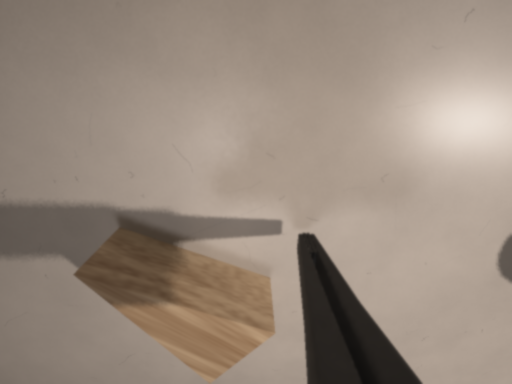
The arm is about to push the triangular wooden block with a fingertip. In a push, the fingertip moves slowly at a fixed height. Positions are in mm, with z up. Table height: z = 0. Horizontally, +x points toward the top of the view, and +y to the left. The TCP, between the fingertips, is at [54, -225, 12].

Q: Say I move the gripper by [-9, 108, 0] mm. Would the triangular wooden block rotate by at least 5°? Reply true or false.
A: true
